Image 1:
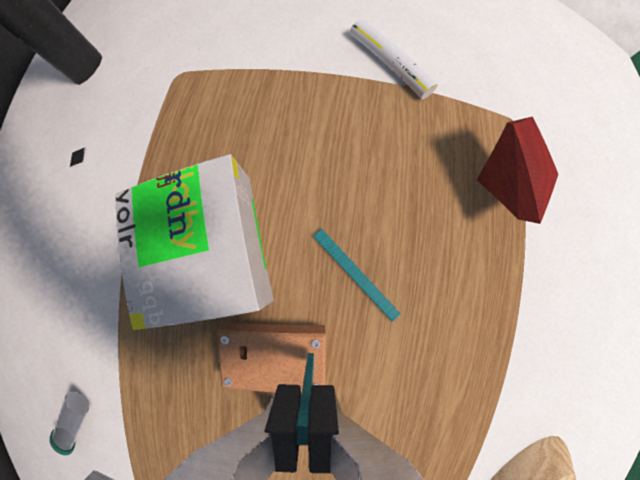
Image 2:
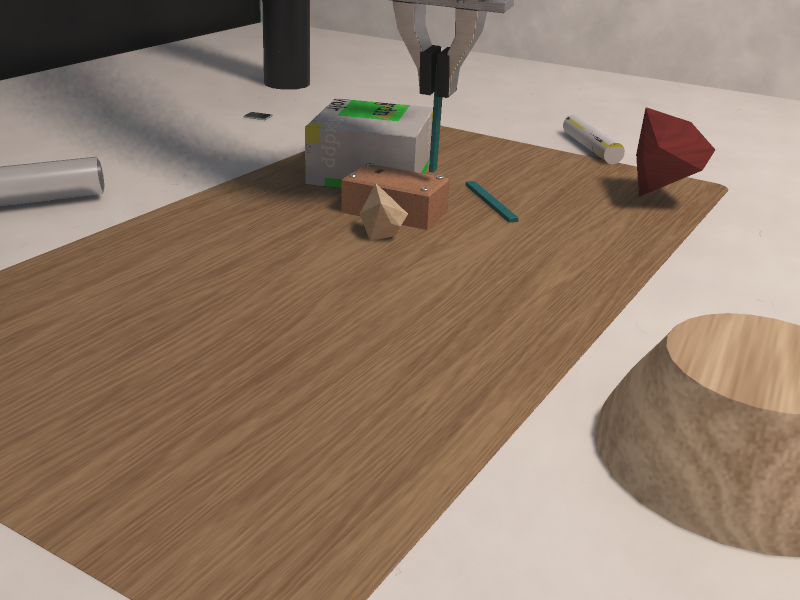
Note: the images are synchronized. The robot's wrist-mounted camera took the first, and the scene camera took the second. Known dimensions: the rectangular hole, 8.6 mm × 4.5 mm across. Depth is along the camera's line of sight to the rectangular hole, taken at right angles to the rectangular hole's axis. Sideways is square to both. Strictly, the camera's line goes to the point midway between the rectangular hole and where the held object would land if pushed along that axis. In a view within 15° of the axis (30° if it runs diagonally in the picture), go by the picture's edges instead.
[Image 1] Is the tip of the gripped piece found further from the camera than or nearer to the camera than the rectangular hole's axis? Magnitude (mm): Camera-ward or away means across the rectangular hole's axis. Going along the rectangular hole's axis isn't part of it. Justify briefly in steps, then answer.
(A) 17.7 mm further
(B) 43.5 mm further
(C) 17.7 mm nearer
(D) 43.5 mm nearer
Image 1: leading end at x=310, y=359, rectangular hole at x=243, y=352
Image 2: leading end at x=432, y=170, rectangular hole at x=379, y=171
Let g be the gap along the axis, d the offset away from image 1's camera, and s the offset to the right in image 1
s ≈ 35.0 mm
In image 1 it looks -21.2 mm out along the axis: 0.4 g + 0.88 d - 0.24 s = -21.2
In image 2 it looks 1.6 mm out along the axis: 0.95 g - 0.21 d - 0.25 s = 1.6
Solving: g = 7.0 mm, d = -17.7 mm
So: C
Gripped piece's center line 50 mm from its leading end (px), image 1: x=306, y=398
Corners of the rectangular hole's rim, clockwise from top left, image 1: x=239, y=345, x=246, y=346, x=247, y=360, x=239, y=359
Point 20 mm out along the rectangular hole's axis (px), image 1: x=233, y=364
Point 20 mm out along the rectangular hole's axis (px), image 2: x=380, y=143
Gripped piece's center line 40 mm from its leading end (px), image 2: x=437, y=111
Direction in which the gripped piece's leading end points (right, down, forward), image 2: [-0.05, 0.90, 0.44]
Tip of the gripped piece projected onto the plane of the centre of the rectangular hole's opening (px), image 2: x=432, y=180
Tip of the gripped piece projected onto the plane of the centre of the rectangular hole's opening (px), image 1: x=311, y=355

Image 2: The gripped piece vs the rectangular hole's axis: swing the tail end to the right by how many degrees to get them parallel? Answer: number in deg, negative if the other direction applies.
-1

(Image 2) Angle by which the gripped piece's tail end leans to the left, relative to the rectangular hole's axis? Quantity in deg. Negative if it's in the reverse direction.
-1

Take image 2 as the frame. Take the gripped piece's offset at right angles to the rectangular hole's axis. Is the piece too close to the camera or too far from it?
Too close
